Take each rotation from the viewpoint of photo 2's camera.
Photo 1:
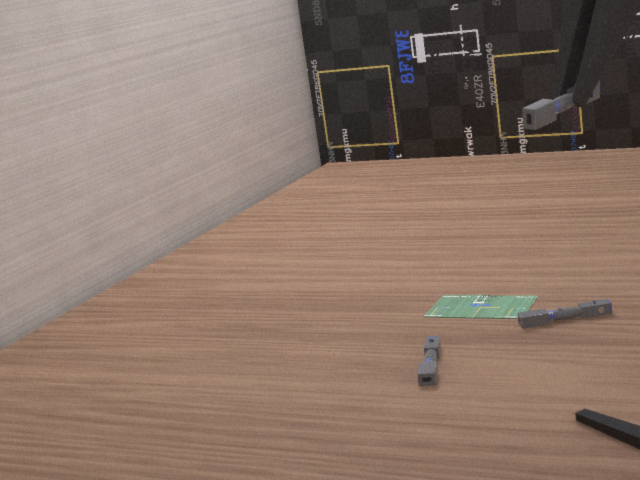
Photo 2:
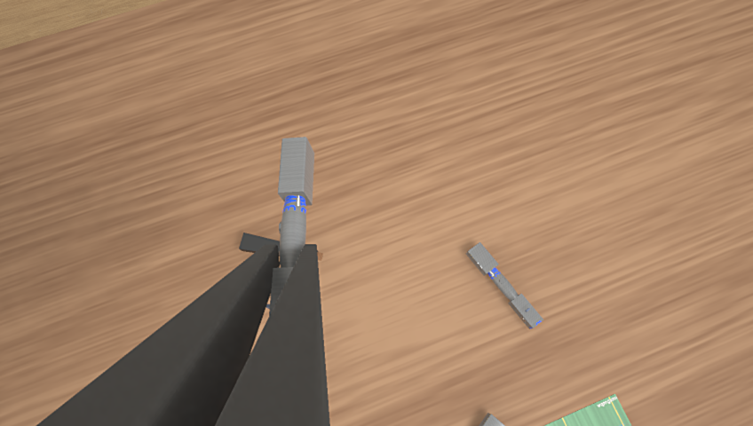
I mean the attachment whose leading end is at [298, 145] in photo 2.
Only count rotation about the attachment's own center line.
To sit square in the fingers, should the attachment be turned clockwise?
yes

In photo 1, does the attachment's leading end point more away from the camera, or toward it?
toward
